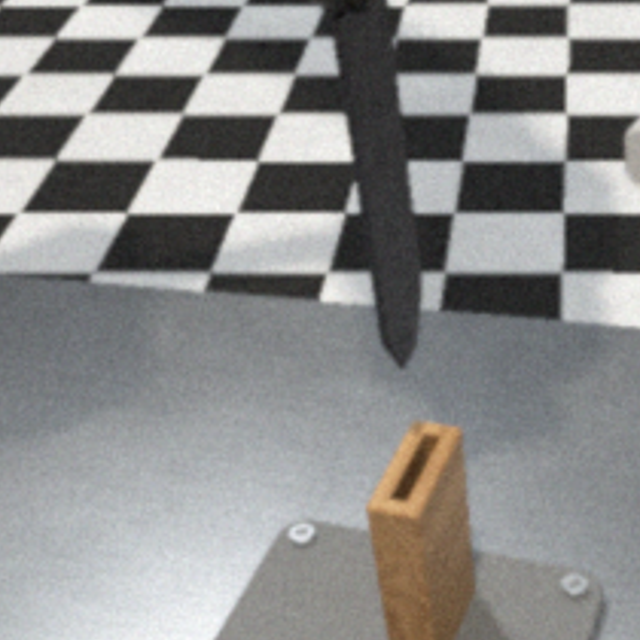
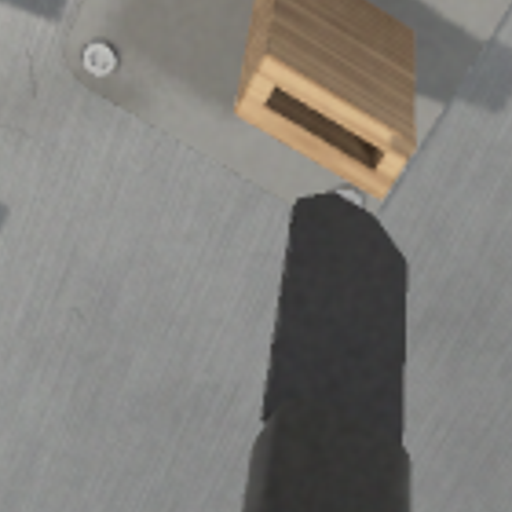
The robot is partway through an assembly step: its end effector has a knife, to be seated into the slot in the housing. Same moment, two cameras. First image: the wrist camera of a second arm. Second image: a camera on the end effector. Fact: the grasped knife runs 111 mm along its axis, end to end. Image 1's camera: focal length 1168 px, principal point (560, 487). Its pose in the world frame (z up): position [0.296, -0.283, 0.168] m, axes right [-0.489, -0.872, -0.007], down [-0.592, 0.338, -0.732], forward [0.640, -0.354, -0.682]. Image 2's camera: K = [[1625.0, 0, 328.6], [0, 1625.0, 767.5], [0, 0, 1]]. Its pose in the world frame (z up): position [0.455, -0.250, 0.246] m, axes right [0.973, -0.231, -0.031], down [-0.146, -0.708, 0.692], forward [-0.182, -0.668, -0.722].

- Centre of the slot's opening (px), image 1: (415, 465)
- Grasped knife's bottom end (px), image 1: (408, 357)
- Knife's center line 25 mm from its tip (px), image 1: (388, 212)
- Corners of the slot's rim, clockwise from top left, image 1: (424, 432), (440, 435), (406, 500), (389, 497)
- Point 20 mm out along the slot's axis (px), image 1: (403, 365)
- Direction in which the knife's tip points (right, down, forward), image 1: [0.02, 0.72, 0.70]
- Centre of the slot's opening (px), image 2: (325, 130)
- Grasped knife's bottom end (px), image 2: (352, 205)
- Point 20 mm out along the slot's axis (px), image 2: (320, 199)
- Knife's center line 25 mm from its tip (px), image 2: (344, 304)
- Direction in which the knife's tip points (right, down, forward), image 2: [0.05, -0.68, 0.73]
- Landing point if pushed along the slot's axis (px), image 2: (355, 141)
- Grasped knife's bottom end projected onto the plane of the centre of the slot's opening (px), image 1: (419, 448)

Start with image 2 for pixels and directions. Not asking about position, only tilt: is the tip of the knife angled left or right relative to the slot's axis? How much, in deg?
1° right

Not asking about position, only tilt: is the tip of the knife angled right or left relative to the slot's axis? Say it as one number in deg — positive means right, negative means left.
1

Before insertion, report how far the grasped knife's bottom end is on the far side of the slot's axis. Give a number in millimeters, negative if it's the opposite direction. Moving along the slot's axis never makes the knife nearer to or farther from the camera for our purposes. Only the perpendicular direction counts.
1.1

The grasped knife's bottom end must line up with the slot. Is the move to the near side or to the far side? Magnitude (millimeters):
1.1 mm to the near side

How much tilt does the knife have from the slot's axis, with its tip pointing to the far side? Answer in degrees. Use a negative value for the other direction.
1
